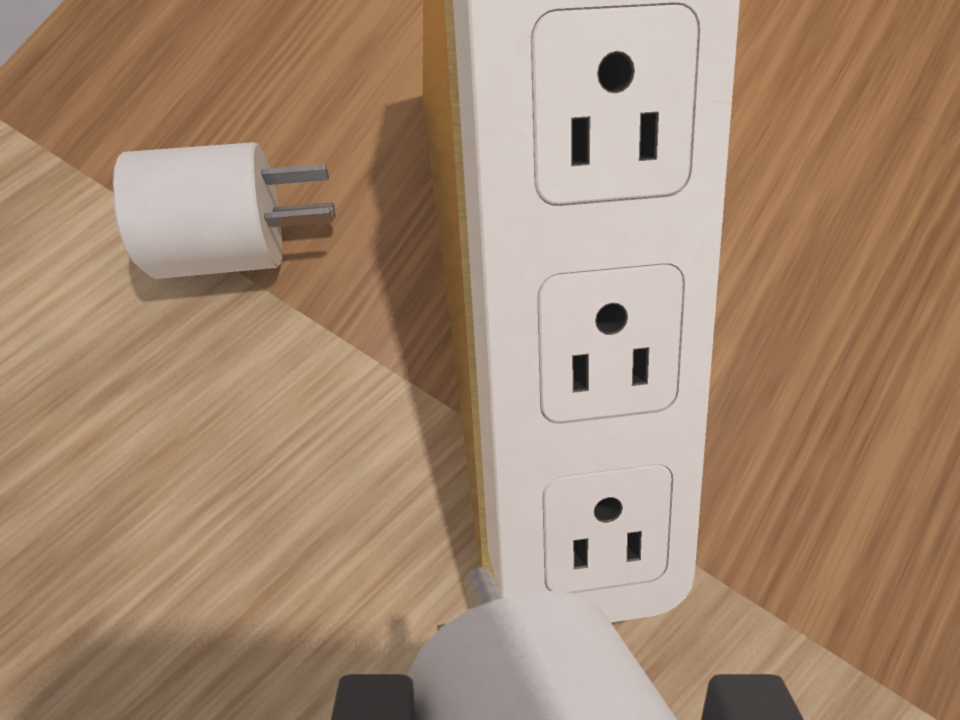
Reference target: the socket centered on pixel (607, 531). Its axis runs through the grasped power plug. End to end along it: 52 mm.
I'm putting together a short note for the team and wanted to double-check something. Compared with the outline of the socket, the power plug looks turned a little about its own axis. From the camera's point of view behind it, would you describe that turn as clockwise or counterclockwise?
Clockwise

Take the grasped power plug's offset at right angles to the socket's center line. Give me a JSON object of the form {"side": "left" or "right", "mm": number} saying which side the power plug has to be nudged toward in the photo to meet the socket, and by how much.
{"side": "right", "mm": 29.1}

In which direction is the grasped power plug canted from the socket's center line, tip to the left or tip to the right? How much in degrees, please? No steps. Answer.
left, 8°

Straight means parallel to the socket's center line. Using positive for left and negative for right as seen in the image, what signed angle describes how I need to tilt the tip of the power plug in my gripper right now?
-8°

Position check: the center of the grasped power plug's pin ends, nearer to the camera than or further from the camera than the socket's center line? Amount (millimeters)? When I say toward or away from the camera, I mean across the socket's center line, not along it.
nearer, 21.6 mm

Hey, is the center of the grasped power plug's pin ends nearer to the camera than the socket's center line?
yes

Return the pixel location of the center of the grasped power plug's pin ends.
(476, 605)

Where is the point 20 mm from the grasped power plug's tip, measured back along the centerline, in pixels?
(517, 700)

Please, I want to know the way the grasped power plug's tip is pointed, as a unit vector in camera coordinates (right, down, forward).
[-0.28, -0.33, 0.90]

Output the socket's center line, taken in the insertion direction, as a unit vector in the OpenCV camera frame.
[-0.13, -0.35, 0.93]

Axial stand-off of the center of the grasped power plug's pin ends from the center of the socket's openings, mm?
31.0 mm

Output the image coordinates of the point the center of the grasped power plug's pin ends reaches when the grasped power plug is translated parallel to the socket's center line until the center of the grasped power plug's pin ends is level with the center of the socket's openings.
(456, 503)

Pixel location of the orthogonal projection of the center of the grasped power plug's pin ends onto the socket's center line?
(664, 633)

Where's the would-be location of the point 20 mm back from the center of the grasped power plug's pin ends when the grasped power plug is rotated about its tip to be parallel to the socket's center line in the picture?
(496, 705)
